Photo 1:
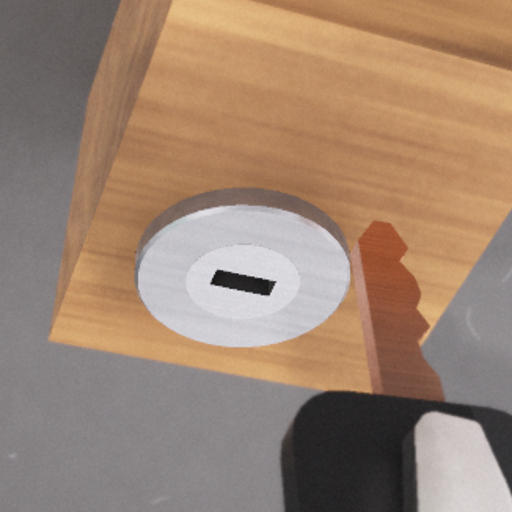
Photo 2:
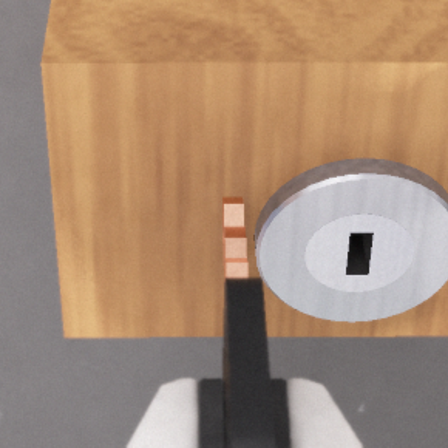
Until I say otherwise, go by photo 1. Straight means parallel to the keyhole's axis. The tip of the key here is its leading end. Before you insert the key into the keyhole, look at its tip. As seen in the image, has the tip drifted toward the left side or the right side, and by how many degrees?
The left side, 4 degrees
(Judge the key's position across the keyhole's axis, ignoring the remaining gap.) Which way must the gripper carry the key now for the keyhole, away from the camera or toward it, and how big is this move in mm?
Away from the camera, 10 mm.
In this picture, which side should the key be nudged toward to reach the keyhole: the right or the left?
It should be nudged toward the left.
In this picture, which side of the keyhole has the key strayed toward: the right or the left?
It has strayed toward the right.
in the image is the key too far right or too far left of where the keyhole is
too far right
